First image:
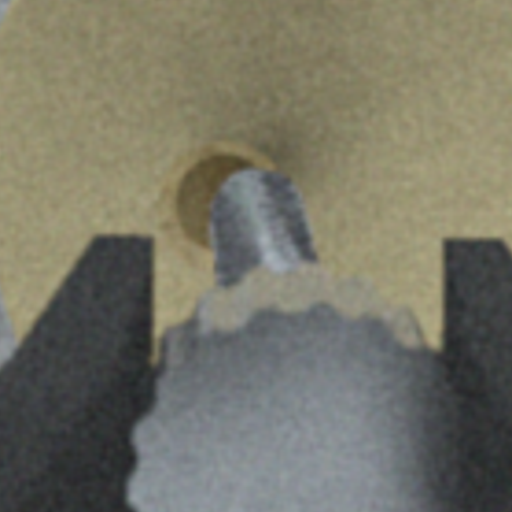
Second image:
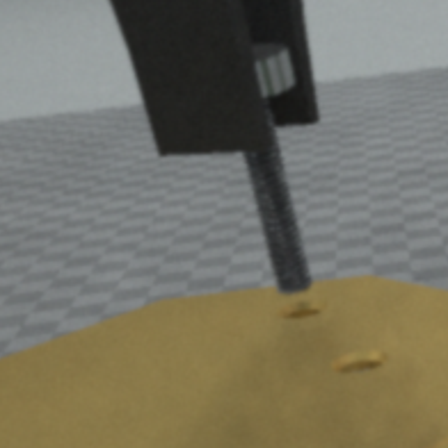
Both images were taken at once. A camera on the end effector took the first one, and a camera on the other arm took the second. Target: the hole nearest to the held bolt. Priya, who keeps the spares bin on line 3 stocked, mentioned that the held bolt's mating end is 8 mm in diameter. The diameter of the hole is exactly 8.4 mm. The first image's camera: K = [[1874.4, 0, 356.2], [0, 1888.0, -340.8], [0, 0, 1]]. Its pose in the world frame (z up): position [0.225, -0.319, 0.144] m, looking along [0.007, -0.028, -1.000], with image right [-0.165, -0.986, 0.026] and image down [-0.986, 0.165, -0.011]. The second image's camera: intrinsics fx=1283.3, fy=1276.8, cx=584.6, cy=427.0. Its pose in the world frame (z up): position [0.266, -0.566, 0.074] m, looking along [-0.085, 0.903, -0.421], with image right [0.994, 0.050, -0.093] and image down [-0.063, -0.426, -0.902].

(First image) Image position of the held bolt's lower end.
(257, 214)

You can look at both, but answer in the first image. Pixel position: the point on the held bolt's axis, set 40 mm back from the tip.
(290, 407)

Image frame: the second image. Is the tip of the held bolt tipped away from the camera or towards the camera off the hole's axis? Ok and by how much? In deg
away, 3.6°

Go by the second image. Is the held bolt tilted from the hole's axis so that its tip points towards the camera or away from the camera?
away

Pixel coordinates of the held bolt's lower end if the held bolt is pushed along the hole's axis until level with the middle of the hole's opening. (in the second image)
(300, 314)

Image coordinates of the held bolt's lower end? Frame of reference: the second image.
(295, 288)

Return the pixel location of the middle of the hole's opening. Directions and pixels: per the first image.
(223, 207)

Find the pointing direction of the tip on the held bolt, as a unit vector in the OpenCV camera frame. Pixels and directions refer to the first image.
[-0.10, 0.00, 0.99]

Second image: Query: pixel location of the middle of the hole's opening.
(301, 309)

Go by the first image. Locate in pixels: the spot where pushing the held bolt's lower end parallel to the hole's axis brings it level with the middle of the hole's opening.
(259, 194)

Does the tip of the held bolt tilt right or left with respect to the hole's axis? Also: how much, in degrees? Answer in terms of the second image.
right, 2.3°

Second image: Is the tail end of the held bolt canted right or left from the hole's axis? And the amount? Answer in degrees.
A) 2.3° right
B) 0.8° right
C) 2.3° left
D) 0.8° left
C

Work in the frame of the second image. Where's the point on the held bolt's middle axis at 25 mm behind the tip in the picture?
(267, 176)

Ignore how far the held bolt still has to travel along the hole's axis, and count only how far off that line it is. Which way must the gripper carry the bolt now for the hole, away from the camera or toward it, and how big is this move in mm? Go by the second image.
Away from the camera, 3.2 mm.

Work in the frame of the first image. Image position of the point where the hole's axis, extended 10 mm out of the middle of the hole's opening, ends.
(217, 243)

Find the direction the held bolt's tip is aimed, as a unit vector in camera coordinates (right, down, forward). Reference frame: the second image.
[0.12, 0.87, 0.48]

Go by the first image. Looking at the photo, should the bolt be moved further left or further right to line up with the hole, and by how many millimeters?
Further left, 2.9 mm
